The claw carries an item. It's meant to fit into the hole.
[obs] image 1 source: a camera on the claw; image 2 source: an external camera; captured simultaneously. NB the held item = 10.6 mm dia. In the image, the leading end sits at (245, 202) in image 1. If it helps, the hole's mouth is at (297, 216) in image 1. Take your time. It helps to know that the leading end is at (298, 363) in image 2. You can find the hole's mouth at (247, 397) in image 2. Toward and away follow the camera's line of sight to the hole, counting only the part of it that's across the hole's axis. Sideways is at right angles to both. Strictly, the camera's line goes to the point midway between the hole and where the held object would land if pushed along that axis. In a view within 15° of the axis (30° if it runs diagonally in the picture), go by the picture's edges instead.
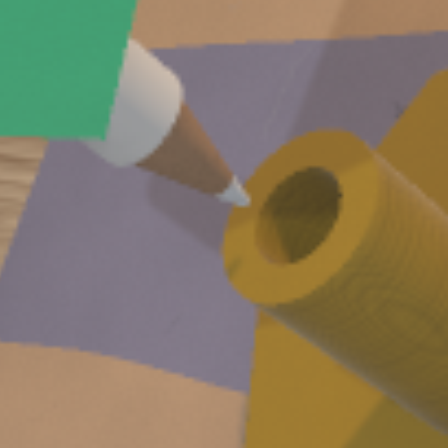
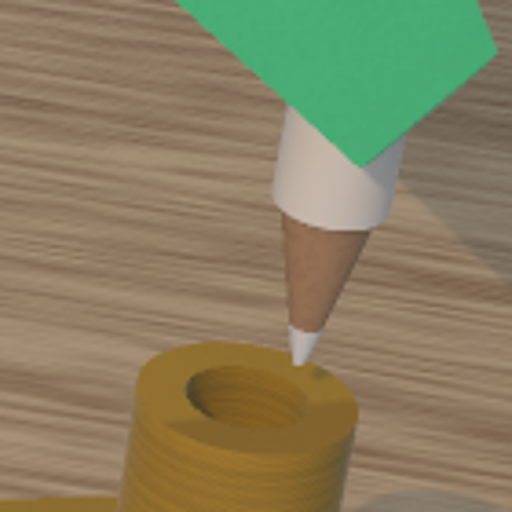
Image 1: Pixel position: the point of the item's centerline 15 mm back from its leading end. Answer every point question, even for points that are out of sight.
(152, 127)

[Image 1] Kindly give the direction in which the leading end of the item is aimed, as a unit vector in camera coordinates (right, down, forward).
[0.64, 0.34, 0.68]

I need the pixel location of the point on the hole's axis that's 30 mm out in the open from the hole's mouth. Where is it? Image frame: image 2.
(299, 96)

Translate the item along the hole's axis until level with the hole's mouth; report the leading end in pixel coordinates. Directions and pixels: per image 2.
(291, 400)

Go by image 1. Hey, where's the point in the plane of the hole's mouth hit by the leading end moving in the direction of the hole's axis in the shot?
(268, 219)

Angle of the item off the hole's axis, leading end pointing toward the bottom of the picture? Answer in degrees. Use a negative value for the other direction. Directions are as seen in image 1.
1

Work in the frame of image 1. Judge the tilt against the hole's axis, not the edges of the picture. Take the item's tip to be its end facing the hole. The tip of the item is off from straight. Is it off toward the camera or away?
toward

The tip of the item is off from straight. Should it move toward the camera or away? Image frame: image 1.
away

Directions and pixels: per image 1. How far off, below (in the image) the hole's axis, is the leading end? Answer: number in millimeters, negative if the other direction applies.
2.1

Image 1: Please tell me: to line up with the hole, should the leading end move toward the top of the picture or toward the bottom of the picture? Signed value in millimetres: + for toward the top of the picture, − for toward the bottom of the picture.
2.1

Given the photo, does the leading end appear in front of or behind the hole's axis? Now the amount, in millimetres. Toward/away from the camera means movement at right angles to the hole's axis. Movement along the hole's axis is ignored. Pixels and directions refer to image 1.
3.5 mm behind

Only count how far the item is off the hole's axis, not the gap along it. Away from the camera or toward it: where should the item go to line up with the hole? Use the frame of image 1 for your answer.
Toward it

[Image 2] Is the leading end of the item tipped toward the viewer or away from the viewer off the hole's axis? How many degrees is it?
2° away

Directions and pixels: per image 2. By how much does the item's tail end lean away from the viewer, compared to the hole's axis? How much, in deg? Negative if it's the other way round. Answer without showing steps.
-2
